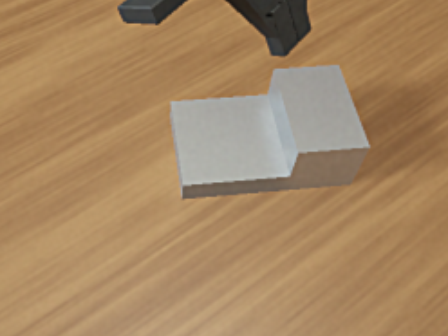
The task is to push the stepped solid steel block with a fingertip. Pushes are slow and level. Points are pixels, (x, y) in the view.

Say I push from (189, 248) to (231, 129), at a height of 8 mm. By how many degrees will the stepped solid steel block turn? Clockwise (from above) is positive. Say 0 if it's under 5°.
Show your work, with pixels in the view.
In the view, it goes mostly up.
The center of mass is at (279, 133). Projected to the push's height, it's at (277, 140).
The push's line passes left of the center of mass.
Pushing up, left of the center of mass, turns it clockwise.
Answer: 47
